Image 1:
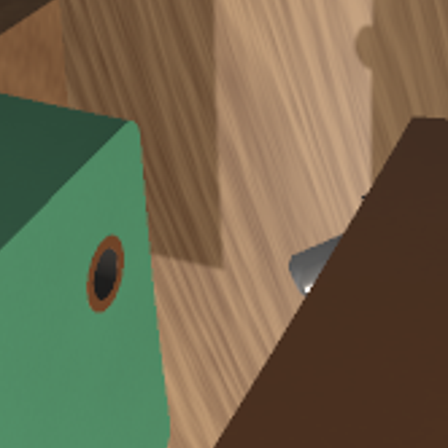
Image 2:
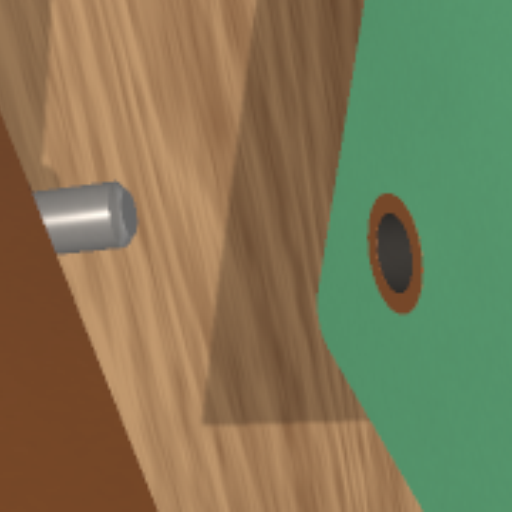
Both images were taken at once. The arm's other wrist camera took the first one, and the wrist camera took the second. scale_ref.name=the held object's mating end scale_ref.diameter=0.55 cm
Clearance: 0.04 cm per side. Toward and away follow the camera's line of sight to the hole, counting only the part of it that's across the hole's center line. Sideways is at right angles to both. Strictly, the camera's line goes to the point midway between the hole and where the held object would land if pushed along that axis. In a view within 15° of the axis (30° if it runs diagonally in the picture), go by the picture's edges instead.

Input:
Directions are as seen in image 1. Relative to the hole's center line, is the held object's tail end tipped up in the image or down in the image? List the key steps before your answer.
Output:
Tip at (295, 279)
10 mm back along its center line: (375, 245)
If it were straight, that would be at (381, 295)
The difference has a component of 48.4 px up in the image
At about 8.61 px/mm, that's 48.4 / 8.61 = 5.6 mm
Its tail end leans asin(5.6 / 10) = 34° that way, so its tip points down in the image
Answer: up

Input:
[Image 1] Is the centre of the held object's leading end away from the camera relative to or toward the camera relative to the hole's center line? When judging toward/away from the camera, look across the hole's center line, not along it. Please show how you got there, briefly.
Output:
Image 1: tip at (295, 279), hole at (105, 274)
Image 2: tip at (129, 213), hole at (394, 252)
Let g be the gap along the axis, d the offset away from image 1's camera, and s the offset downward in image 1
s ≈ -4.2 mm
In image 1 it looks 21.0 mm out along the axis: 0.91 g + 0.41 d + 0.01 s = 21.0
In image 2 it looks -3.4 mm across the axis (down is positive): -0.97 d - 0.25 s = -3.4
Solving: g = 21.1 mm, d = 4.6 mm
Answer: away

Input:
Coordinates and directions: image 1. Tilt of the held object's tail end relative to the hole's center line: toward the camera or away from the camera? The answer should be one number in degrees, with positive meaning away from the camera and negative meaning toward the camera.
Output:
+4
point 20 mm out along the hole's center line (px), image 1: (270, 312)
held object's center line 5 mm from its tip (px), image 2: (75, 219)
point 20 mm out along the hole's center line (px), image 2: (159, 255)
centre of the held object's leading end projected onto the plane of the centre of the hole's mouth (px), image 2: (361, 211)
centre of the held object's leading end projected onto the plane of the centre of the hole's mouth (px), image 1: (128, 243)

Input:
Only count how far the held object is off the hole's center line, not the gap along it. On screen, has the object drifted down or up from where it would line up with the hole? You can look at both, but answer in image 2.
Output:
Up

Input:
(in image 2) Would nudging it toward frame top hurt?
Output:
Yes

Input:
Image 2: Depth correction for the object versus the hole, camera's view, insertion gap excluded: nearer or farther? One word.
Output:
nearer
